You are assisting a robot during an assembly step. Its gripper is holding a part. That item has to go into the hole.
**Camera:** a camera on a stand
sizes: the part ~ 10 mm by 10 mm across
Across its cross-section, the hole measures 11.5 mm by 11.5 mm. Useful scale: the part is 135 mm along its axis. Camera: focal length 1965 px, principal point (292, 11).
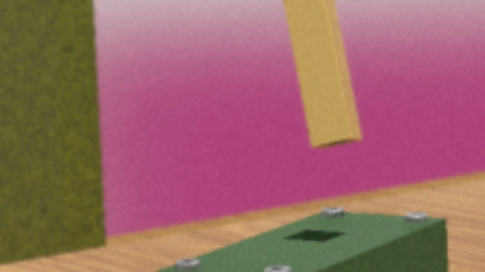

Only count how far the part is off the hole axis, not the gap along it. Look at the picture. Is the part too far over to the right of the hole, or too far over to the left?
right
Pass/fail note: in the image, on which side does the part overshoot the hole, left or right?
Right
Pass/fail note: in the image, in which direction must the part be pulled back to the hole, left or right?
Left
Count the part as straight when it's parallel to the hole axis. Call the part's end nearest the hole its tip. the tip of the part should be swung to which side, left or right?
left
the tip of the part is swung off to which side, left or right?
right
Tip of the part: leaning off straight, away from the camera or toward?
Toward
